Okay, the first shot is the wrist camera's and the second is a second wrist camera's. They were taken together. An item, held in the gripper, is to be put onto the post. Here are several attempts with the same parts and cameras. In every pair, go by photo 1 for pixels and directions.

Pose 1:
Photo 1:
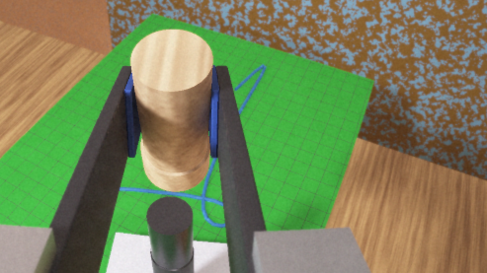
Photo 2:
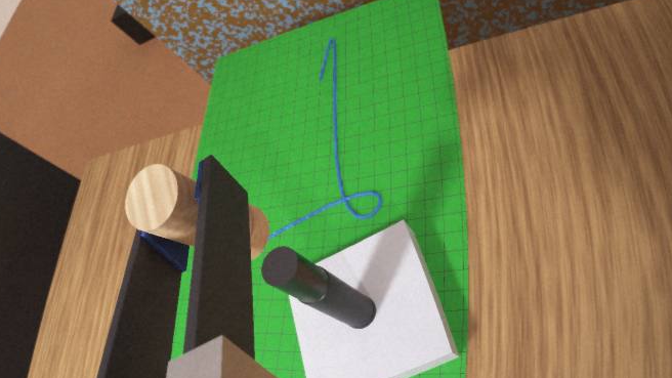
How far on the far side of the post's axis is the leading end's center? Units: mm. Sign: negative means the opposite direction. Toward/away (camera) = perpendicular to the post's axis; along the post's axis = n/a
2
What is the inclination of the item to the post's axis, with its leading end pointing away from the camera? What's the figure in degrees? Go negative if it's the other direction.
11
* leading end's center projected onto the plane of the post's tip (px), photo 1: (178, 211)

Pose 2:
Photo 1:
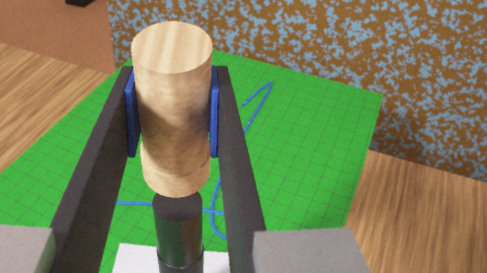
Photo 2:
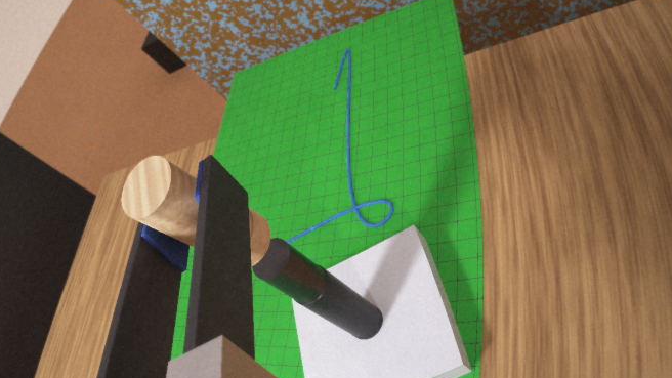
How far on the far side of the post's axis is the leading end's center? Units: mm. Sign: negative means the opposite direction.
0
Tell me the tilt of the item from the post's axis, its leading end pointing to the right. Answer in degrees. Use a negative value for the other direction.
0
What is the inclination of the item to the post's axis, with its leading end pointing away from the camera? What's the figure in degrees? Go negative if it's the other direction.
10
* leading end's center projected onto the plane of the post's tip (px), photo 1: (178, 202)

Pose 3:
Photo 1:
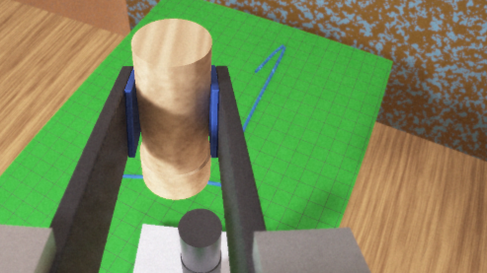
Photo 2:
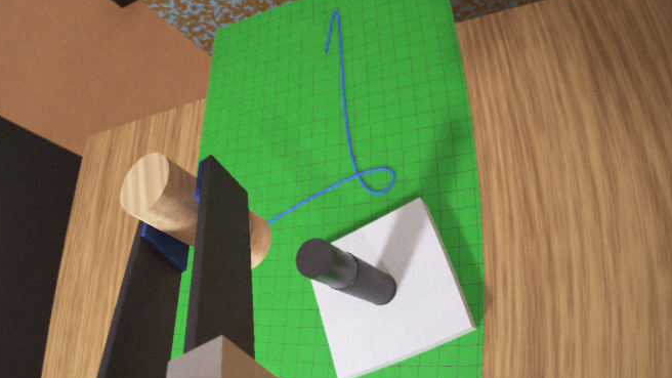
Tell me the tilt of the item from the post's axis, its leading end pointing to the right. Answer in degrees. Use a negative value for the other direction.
-2
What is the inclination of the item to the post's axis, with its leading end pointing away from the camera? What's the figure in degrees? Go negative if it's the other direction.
-5
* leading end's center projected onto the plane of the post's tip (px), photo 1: (182, 228)

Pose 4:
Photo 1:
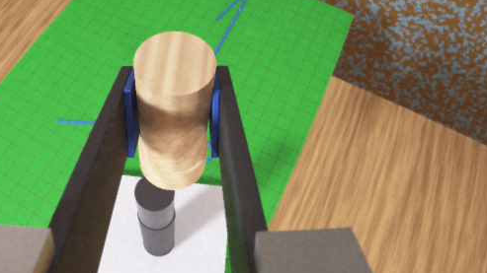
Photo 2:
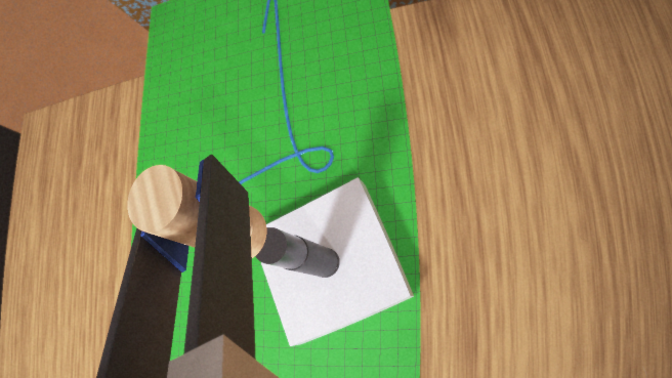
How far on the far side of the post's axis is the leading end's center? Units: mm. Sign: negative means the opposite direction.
-8
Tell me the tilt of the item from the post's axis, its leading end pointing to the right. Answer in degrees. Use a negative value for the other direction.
0
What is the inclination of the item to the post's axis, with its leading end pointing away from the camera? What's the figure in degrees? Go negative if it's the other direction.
-3
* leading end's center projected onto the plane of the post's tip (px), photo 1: (171, 206)

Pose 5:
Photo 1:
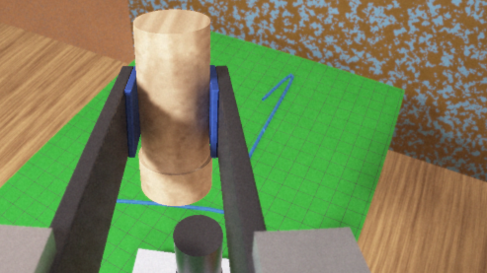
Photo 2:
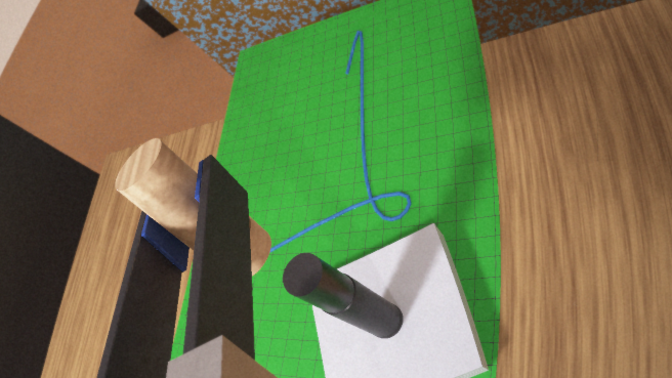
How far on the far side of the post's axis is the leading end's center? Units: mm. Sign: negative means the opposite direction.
3
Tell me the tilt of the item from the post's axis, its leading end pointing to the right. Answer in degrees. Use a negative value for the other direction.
-2
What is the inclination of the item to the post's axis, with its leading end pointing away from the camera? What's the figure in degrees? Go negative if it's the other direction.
-13
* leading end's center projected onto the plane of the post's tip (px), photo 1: (180, 230)

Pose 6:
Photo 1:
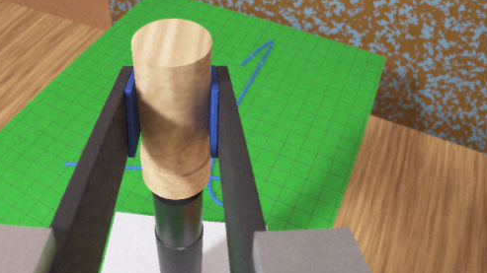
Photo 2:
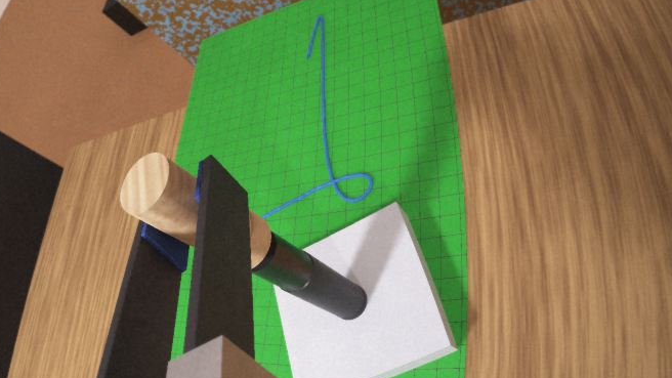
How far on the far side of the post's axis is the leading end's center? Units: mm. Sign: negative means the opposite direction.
0
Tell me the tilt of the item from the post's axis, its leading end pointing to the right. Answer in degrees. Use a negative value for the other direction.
0
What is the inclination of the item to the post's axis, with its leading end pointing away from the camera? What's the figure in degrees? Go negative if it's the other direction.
0
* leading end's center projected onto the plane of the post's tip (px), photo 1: (177, 184)
